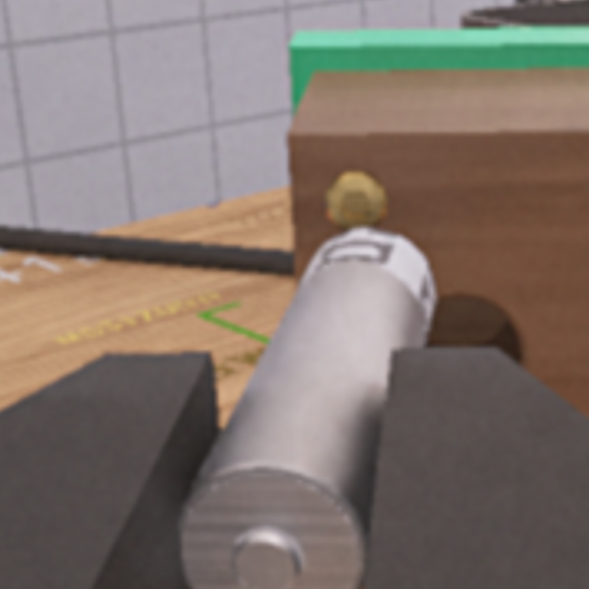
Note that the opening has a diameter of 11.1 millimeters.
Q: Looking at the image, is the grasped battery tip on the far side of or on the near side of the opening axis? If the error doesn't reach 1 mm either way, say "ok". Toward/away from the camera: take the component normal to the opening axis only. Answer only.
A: near side
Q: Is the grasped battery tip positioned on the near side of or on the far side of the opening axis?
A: near side
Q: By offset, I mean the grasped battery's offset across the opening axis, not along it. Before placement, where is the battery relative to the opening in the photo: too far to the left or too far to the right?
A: It's too far to the left.
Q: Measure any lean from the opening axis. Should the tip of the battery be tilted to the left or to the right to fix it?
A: The tip should be tilted to the left.
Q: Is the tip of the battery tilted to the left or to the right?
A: The tip is tilted to the right.
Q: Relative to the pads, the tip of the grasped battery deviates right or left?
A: right
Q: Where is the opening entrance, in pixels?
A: (459, 359)
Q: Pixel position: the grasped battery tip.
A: (371, 290)
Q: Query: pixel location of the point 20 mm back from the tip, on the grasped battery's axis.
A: (335, 383)
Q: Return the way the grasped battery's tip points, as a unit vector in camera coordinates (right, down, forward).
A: [0.06, -0.42, 0.91]
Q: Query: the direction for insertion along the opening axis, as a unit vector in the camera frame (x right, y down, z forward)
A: [-0.02, -0.42, 0.91]
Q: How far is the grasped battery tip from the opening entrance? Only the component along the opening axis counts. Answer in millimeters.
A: 5.9 mm
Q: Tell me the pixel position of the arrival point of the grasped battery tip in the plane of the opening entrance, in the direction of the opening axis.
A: (374, 268)
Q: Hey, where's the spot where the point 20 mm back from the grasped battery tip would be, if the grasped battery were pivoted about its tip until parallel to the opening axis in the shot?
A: (358, 384)
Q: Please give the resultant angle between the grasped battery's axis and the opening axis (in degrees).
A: 4.4
